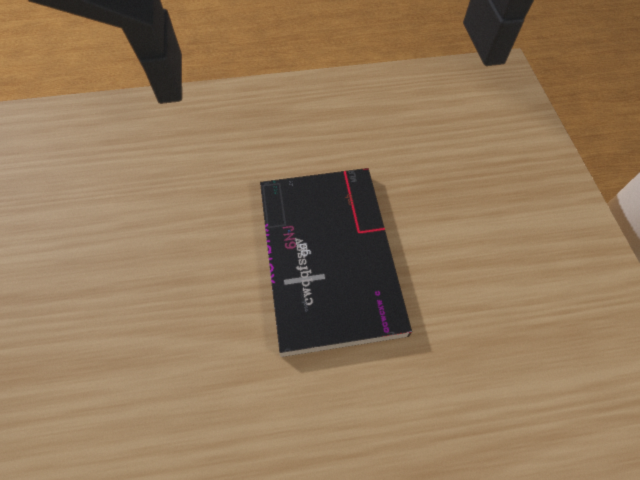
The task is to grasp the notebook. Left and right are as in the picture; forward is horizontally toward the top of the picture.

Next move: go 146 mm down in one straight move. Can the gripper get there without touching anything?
Yes.
